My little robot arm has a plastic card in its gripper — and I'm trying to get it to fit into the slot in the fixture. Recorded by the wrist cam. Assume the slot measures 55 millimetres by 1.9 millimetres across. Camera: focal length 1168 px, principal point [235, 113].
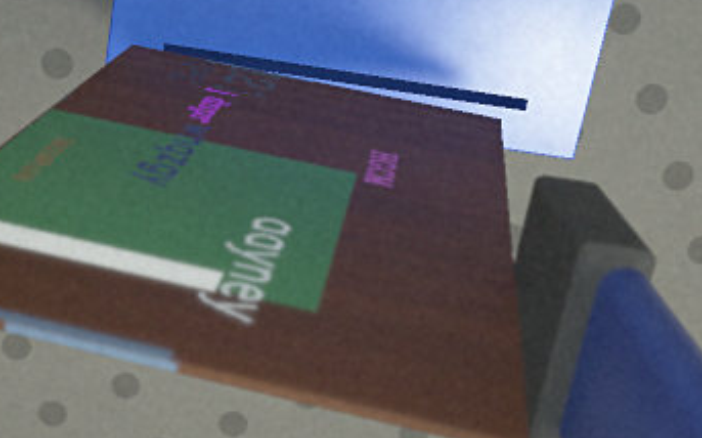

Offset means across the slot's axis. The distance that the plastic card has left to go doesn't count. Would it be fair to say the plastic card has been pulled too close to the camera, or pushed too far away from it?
pulled
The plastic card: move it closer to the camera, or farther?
Farther
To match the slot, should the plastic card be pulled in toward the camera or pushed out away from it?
Pushed out
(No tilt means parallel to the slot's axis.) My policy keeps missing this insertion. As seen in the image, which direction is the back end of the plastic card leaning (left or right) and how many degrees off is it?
Left, 10 degrees
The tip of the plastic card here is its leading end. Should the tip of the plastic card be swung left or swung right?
It should be swung left.
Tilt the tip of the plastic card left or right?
Left
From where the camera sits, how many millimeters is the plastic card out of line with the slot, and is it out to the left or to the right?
5 mm, to the left
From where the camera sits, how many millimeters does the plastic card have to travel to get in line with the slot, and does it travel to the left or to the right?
5 mm, to the right
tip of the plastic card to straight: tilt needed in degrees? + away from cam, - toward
-4°
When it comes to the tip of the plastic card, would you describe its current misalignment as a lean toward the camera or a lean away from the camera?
Away
